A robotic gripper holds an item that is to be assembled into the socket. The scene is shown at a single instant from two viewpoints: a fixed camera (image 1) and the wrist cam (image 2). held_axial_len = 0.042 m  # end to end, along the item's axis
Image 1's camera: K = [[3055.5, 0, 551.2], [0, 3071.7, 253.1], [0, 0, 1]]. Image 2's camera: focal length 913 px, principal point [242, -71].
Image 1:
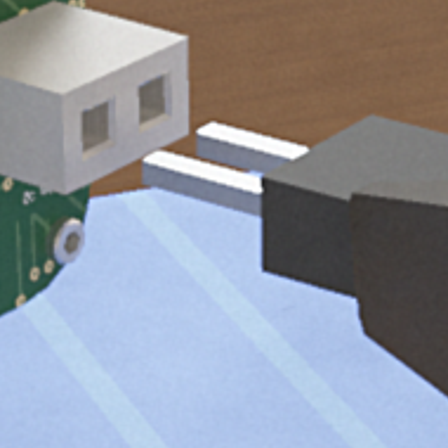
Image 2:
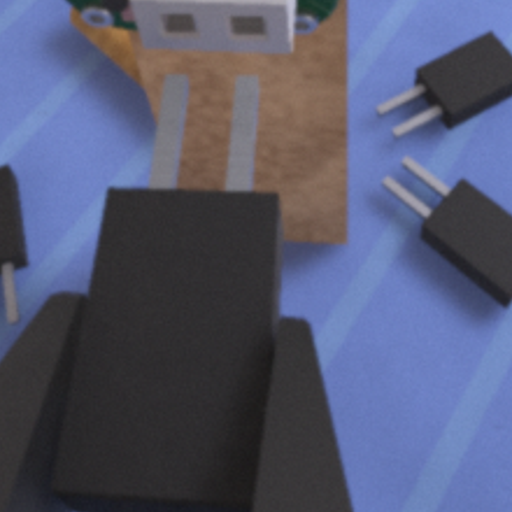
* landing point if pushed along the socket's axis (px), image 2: [218, 40]
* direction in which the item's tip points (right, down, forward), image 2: [0.08, -0.75, 0.66]
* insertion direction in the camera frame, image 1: [-0.84, -0.25, 0.47]
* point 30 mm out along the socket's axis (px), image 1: [397, 193]
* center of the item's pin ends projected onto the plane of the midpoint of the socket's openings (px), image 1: [131, 139]
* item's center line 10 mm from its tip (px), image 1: [267, 178]
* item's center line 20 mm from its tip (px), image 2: [192, 255]
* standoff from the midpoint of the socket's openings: 5.5 mm
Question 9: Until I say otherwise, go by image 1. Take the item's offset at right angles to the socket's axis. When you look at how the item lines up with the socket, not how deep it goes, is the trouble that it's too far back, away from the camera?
Yes
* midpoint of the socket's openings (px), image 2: [212, 27]
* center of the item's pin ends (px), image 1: [178, 153]
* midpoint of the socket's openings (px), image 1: [127, 114]
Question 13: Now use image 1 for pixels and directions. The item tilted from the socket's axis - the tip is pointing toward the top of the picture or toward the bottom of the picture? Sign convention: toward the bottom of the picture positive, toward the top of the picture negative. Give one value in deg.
1
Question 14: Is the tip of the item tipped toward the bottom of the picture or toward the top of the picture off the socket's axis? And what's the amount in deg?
down, 1°
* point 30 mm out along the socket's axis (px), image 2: [172, 292]
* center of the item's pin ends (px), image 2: [212, 81]
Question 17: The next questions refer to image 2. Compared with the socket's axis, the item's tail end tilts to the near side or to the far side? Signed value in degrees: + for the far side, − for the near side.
-1
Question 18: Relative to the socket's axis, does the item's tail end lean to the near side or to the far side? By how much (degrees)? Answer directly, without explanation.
near side, 1°
